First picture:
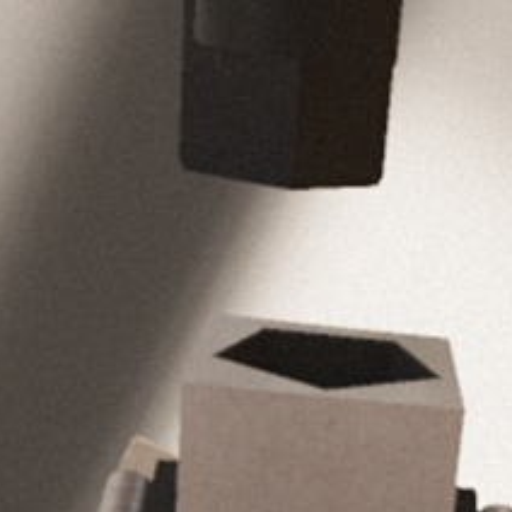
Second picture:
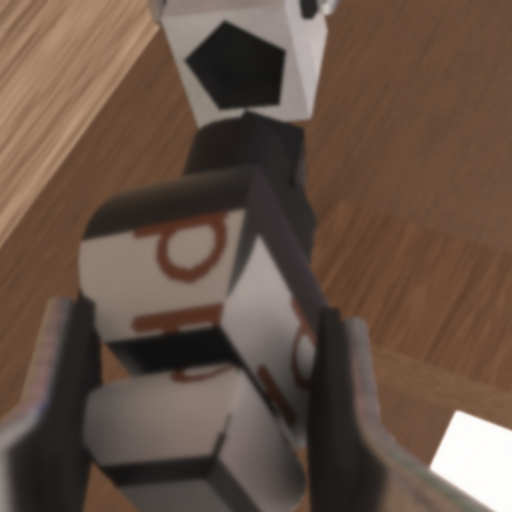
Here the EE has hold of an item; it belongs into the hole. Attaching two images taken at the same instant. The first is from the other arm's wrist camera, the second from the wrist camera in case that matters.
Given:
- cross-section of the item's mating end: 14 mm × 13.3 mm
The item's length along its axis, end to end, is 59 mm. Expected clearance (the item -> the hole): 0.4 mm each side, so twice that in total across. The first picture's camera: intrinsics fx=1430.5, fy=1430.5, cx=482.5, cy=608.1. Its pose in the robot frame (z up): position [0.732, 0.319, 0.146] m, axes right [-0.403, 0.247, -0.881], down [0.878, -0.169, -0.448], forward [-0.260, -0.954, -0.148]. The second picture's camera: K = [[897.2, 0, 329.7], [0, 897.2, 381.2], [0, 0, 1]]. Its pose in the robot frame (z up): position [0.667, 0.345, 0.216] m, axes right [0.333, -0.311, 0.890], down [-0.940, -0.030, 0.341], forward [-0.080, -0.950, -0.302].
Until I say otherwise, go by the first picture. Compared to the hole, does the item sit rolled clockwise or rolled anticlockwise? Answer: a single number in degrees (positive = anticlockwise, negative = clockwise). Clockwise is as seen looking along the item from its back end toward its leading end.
9
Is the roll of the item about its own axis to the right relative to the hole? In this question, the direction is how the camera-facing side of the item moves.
yes
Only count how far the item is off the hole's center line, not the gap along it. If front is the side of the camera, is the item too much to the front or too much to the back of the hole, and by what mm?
Too much to the back, 6 mm.
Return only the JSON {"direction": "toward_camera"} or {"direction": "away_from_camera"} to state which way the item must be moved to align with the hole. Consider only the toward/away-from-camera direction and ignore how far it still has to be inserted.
{"direction": "toward_camera"}
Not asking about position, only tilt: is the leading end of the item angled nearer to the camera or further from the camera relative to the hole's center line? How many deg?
0°
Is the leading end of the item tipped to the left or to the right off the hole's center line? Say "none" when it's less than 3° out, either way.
none
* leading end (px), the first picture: [279, 173]
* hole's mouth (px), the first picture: [328, 357]
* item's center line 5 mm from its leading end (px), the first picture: [283, 98]
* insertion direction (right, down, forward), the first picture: [-0.12, 0.90, 0.41]
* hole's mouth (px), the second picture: [238, 70]
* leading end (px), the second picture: [265, 148]
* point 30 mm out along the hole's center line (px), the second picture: [200, 209]
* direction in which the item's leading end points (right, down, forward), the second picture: [0.10, -0.80, 0.59]
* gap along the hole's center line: 11 mm
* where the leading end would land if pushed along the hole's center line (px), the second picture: [276, 101]
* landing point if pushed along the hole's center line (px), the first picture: [269, 330]
